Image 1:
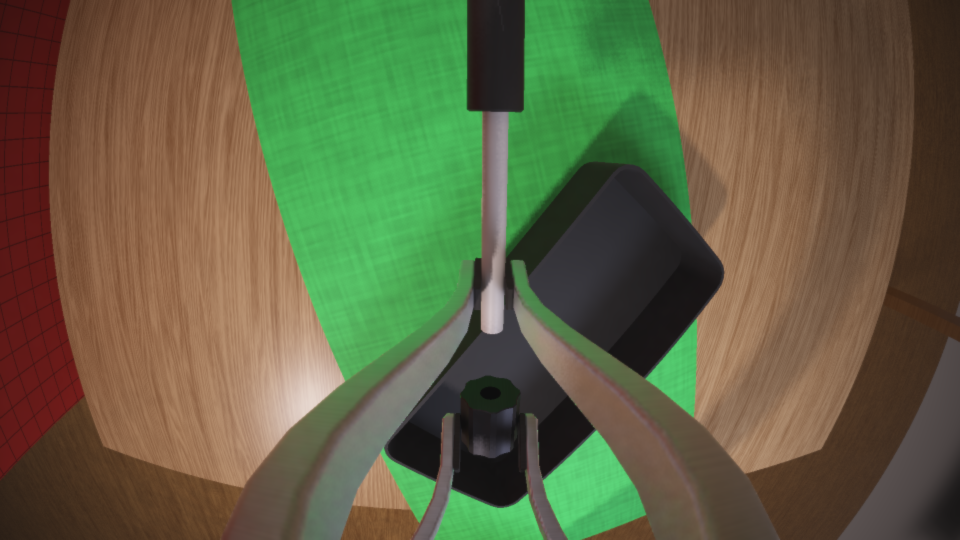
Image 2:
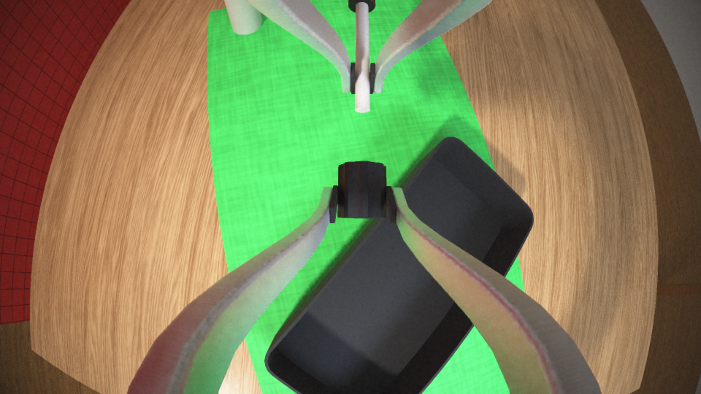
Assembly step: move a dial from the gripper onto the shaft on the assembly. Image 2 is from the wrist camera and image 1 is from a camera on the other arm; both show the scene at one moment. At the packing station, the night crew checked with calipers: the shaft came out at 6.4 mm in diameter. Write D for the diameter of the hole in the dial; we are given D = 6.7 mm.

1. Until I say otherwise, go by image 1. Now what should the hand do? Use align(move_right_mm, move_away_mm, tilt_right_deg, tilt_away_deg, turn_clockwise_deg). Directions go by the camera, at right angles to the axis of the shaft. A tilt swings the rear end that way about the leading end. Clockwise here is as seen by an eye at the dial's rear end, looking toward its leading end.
align(0.0, 0.0, 0, 0, 0)
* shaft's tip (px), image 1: (492, 328)
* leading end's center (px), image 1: (490, 393)
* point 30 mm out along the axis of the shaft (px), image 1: (490, 406)
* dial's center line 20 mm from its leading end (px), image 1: (489, 436)
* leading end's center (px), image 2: (362, 165)
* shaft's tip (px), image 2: (362, 109)
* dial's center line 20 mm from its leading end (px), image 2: (362, 215)
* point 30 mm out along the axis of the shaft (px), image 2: (362, 179)
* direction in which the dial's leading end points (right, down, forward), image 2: [0.01, -1.00, 0.10]
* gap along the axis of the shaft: 24.3 mm
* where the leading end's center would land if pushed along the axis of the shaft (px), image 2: (362, 109)
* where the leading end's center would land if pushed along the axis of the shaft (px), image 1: (492, 328)
